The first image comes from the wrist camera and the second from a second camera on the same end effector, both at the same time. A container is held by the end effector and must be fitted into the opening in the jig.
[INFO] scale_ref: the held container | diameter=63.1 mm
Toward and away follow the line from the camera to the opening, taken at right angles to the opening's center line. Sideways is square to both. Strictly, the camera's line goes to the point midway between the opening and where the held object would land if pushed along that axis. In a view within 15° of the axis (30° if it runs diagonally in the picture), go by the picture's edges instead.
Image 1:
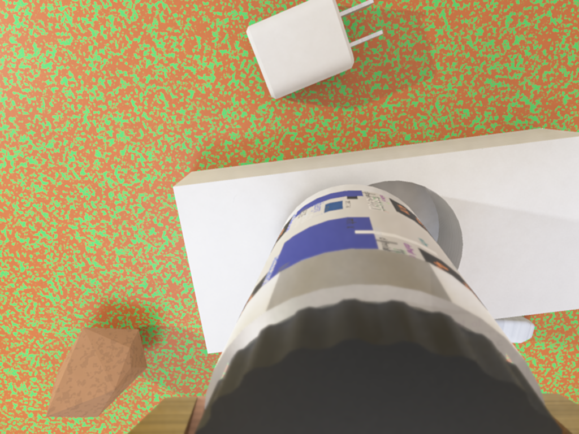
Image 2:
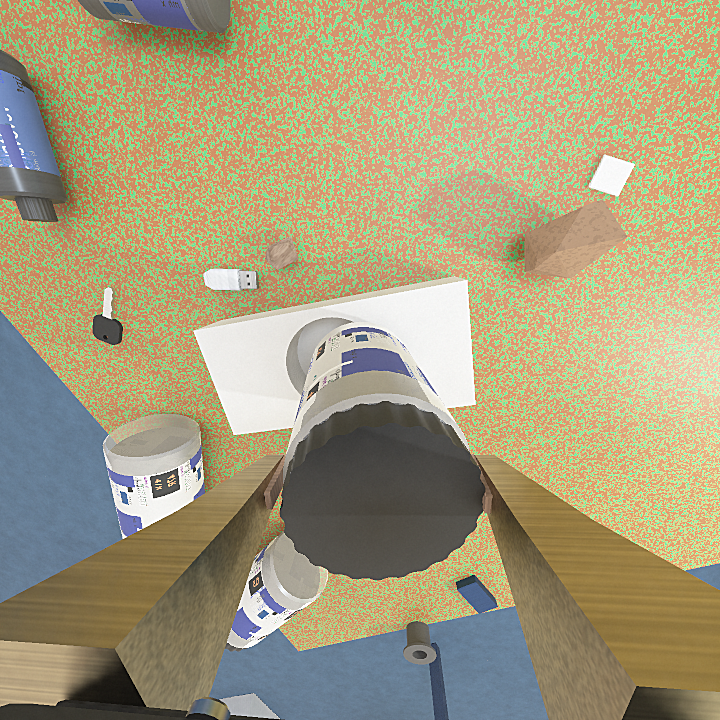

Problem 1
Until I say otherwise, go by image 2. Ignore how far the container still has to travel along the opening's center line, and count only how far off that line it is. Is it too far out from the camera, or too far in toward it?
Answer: Too far in toward the camera, 6.3 mm.
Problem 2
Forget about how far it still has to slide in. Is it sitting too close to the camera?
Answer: Yes
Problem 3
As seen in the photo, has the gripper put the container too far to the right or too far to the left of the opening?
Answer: It has put it too far to the right.
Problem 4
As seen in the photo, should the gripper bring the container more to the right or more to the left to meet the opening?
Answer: It should bring it more to the left.
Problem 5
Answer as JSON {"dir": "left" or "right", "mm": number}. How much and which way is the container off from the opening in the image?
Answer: {"dir": "right", "mm": 16.6}
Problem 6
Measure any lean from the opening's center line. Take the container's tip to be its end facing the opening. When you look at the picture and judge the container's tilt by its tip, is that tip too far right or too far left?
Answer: The tip is too far left.
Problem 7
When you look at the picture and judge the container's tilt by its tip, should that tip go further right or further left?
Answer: The tip should go further right.
